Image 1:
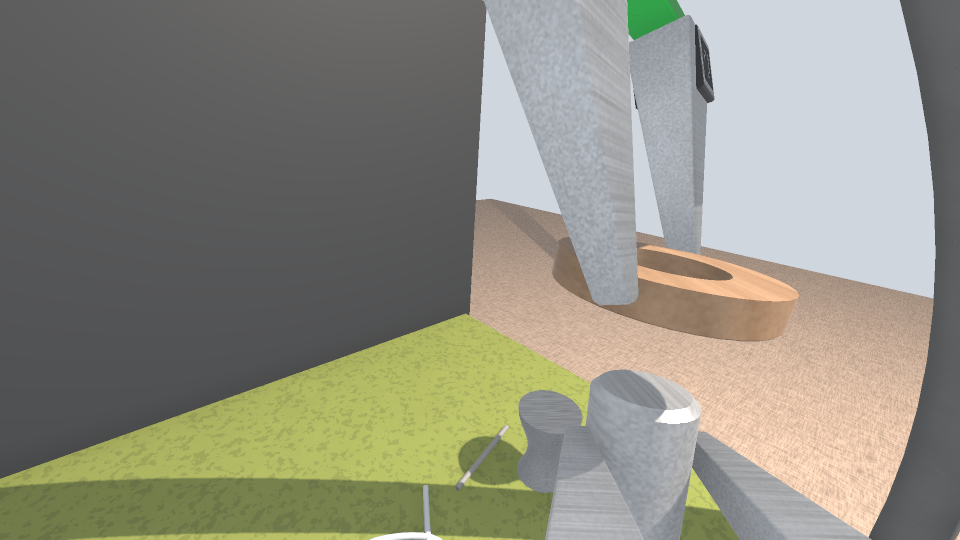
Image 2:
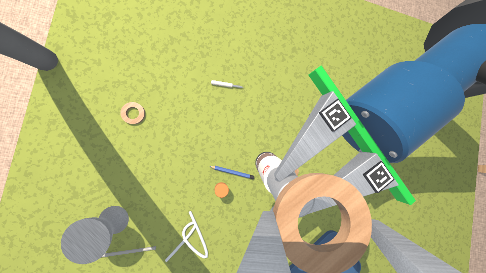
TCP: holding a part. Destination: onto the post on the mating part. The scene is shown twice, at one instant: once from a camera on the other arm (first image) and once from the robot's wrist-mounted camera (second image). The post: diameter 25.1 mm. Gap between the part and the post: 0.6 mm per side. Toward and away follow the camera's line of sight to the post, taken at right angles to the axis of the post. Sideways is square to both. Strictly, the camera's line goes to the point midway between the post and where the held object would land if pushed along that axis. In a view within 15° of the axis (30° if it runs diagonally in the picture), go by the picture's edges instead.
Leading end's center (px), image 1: x=655, y=292
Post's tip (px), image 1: x=644, y=387
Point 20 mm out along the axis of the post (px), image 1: x=655, y=309
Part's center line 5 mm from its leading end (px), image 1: x=661, y=272
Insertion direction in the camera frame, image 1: [-0.05, 0.98, 0.17]
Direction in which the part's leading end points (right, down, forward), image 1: [-0.14, 0.95, 0.28]
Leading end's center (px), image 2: x=317, y=218
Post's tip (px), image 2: x=297, y=200
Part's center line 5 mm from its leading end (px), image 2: x=321, y=222
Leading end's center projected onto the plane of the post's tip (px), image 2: x=301, y=200
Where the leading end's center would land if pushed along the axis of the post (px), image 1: x=641, y=391
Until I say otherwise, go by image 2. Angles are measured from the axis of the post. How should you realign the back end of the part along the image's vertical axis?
Tilt it down
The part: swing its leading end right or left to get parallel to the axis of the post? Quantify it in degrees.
Right, 3°
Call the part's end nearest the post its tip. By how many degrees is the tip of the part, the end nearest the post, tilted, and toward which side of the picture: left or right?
3° to the left
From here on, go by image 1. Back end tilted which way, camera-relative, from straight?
Toward the camera.
